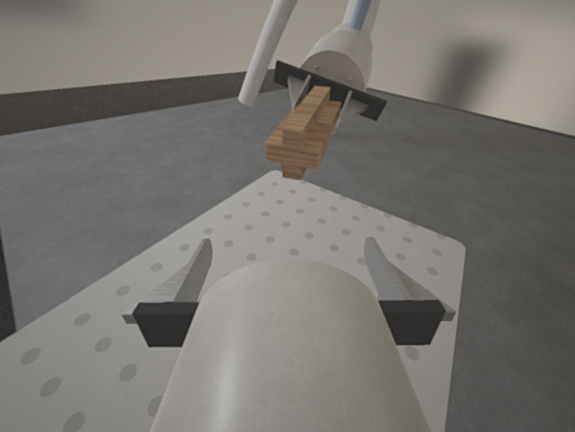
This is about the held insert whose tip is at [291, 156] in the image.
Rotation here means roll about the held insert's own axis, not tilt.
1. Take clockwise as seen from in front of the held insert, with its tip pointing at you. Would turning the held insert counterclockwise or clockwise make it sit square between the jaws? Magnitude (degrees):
Clockwise, 14 deg

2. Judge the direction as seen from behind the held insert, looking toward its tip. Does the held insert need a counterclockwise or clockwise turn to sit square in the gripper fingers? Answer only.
Counterclockwise
